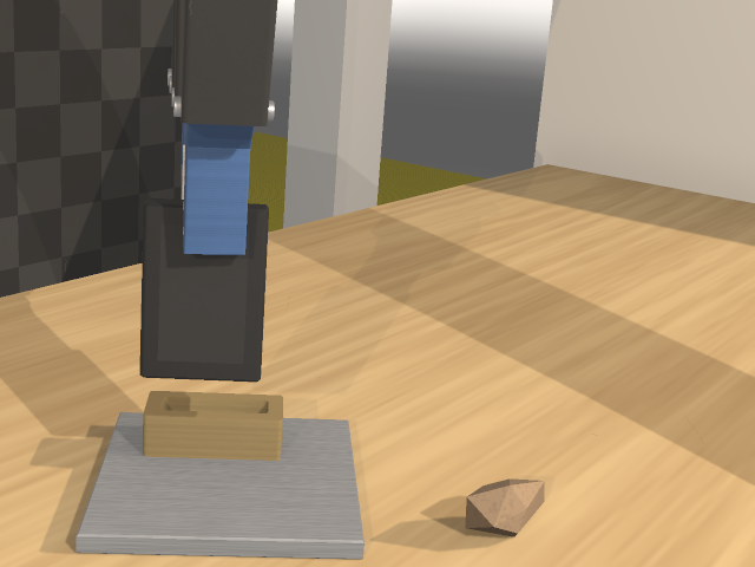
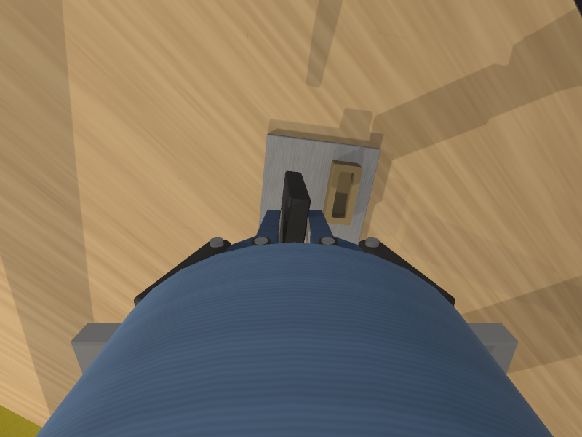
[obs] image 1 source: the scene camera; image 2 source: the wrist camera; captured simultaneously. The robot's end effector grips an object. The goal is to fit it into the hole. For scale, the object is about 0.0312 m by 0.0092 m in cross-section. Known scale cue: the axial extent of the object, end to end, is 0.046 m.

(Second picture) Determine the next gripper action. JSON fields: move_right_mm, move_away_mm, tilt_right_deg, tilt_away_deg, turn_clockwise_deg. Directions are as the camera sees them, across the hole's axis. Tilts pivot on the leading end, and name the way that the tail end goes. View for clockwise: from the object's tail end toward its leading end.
{"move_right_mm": 31.5, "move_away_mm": 14.9, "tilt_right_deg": -3, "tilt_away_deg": -2, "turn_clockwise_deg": 0}

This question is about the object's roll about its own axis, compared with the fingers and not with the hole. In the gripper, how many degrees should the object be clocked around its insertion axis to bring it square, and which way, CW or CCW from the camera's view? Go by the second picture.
7° CCW

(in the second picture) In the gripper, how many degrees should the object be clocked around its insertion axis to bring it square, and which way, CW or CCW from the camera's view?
7° CCW
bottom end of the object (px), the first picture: (201, 375)
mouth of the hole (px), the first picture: (215, 405)
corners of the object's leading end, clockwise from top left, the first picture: (145, 368), (258, 372), (257, 382), (142, 377)
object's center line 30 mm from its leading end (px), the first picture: (205, 263)
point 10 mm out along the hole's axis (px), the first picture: (216, 374)
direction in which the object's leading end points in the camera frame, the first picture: [-0.07, 0.97, 0.22]
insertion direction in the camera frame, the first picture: [-0.07, 0.96, 0.29]
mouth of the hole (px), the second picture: (342, 195)
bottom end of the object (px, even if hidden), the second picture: (290, 197)
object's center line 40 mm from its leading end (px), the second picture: (294, 226)
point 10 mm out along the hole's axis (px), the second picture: (345, 200)
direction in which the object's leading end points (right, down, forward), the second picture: [-0.07, -0.39, 0.92]
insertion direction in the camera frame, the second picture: [0.00, -0.38, 0.92]
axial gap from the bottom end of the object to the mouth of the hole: 23.7 mm
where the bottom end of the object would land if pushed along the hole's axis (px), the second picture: (290, 186)
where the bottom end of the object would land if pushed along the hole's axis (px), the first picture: (198, 457)

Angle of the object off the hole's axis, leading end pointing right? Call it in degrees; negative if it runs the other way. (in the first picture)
0

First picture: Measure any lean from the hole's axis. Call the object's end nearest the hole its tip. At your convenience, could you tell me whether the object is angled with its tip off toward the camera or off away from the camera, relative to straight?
Toward

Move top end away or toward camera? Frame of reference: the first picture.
toward
